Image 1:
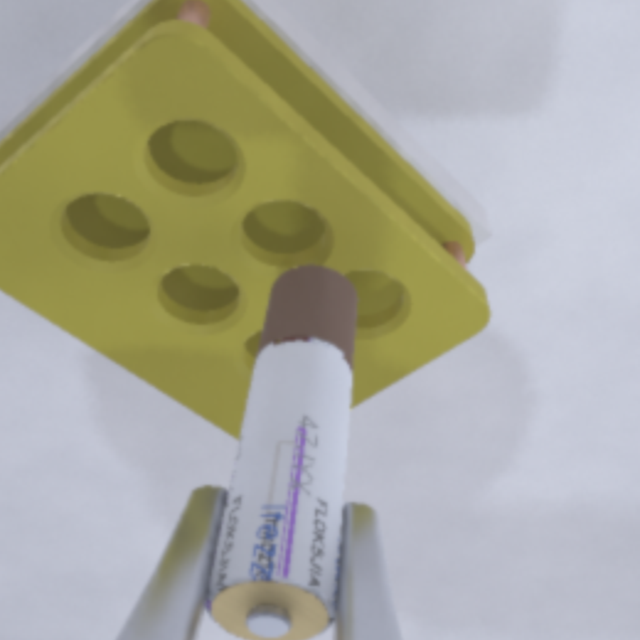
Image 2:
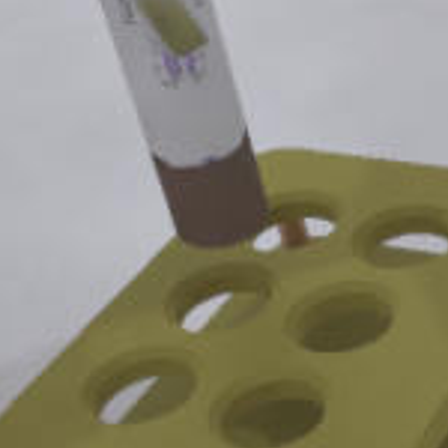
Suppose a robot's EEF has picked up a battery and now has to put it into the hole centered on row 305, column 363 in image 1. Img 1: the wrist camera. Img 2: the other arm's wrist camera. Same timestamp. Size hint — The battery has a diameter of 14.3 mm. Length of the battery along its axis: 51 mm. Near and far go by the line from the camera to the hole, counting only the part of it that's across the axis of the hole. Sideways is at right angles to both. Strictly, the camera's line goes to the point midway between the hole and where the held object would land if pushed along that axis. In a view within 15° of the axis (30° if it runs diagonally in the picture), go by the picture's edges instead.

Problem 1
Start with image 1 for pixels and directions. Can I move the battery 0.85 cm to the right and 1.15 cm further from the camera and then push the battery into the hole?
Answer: No. Tilt the battery's rear end 4° to the right, pivoting on its tip. Then make that move, and slide it straight in.
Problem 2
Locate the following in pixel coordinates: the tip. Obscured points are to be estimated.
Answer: [314, 296]
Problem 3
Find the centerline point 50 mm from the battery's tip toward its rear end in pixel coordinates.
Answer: [269, 614]
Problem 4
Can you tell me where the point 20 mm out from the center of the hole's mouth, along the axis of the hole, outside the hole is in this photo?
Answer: [367, 395]
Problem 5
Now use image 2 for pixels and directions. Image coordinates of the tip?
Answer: [223, 220]
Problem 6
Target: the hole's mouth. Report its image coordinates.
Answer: [289, 219]
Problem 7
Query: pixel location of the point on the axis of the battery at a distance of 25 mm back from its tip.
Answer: [182, 84]
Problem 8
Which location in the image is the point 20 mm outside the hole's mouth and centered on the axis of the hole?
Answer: [262, 114]
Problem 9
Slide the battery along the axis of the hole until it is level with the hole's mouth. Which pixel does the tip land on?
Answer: [237, 269]
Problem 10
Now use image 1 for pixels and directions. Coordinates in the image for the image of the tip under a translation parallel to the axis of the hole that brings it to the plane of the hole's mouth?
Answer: [315, 258]
